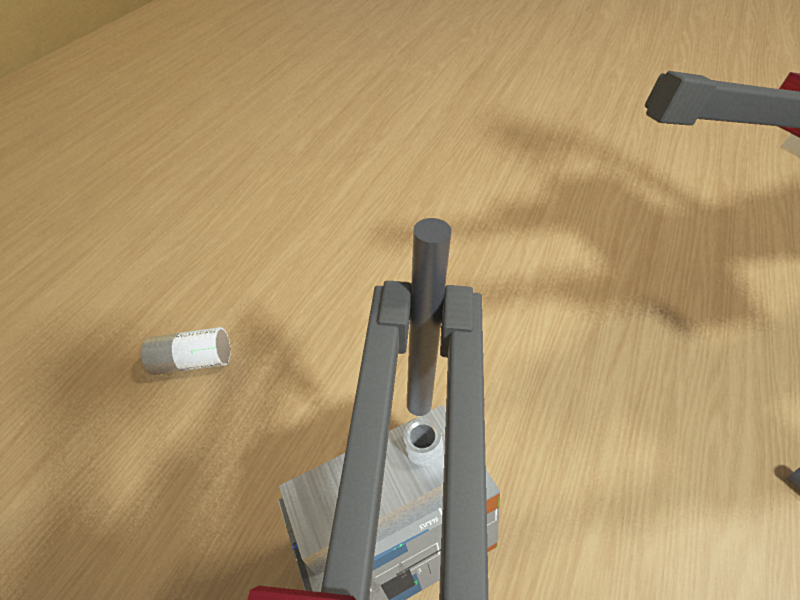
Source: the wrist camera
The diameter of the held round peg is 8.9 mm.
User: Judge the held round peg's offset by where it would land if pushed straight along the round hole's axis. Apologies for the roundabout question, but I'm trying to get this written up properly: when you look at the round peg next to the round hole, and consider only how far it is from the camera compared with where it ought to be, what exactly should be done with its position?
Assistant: Move it closer to the camera

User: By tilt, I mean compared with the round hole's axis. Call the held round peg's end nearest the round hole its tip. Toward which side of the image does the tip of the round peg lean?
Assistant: Left

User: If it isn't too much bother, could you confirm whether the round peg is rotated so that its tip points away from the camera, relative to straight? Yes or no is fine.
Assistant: Yes

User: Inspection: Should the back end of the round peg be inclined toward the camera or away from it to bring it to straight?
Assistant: The back end should be inclined 1.8° away from the camera.

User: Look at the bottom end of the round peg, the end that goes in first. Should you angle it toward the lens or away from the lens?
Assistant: toward

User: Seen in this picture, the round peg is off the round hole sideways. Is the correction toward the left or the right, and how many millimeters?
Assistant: Toward the left, 0.9 mm
